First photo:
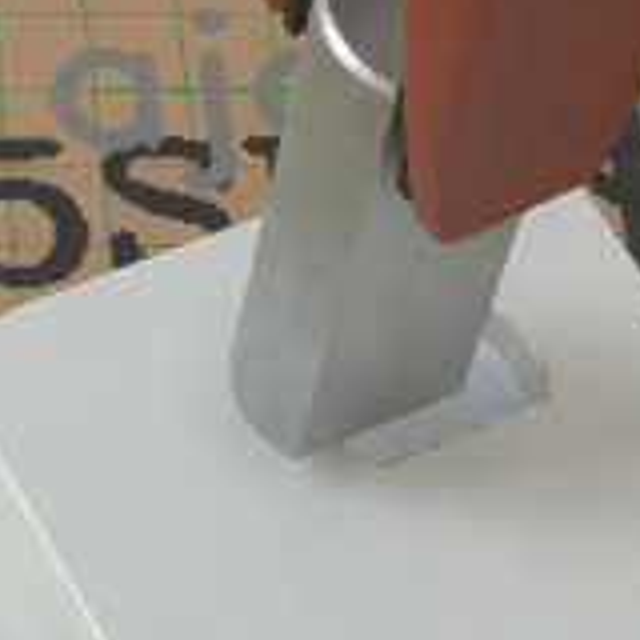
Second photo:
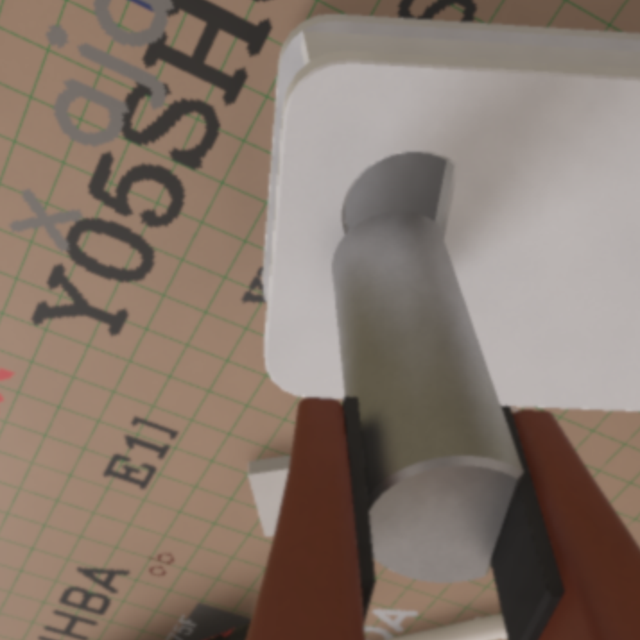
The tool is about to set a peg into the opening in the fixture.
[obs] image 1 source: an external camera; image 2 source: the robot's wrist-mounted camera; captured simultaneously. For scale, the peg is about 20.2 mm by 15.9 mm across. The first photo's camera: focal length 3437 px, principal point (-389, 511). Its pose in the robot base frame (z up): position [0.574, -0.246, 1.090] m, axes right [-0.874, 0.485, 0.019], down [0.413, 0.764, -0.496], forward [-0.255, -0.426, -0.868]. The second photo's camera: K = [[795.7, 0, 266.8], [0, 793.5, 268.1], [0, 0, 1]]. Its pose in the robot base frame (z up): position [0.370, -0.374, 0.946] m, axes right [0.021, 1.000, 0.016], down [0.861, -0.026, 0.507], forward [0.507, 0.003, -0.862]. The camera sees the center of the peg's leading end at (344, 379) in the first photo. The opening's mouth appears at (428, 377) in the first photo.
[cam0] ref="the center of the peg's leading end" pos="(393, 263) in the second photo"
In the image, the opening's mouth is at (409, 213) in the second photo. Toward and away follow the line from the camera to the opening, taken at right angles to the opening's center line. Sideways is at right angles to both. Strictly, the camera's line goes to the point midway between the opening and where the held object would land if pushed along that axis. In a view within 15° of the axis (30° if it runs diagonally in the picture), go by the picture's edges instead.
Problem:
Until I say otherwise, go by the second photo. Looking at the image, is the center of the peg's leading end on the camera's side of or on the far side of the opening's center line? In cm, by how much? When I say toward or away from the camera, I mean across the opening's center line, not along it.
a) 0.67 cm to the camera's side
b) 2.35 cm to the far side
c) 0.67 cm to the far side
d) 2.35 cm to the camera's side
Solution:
c
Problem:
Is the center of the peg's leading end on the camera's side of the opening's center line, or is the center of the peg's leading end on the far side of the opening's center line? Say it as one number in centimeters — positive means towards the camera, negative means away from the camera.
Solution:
-0.67
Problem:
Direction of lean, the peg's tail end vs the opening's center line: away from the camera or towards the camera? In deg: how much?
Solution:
away, 1°
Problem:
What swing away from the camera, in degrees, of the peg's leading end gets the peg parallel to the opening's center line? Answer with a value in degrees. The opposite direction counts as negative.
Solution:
1
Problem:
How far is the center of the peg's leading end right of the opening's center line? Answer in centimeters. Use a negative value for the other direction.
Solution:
-0.49
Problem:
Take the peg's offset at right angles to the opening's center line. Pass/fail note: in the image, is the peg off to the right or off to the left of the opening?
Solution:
Off to the left
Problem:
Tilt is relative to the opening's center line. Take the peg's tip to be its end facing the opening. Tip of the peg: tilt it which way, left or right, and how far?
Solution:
2° to the left
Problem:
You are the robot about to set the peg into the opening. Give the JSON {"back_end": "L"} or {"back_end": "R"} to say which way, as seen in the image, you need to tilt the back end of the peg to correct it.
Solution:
{"back_end": "R"}
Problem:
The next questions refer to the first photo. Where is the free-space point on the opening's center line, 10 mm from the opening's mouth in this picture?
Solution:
(454, 316)
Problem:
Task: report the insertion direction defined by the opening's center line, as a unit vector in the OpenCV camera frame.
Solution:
[-0.02, 0.50, 0.87]
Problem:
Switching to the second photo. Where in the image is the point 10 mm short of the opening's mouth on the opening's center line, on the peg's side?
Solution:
(420, 242)
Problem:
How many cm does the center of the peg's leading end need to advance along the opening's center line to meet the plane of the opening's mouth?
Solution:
0.24 cm
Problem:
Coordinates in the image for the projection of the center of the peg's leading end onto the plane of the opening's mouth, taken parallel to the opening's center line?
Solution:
(391, 256)
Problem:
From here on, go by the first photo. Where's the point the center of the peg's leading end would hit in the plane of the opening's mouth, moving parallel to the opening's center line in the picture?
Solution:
(338, 393)
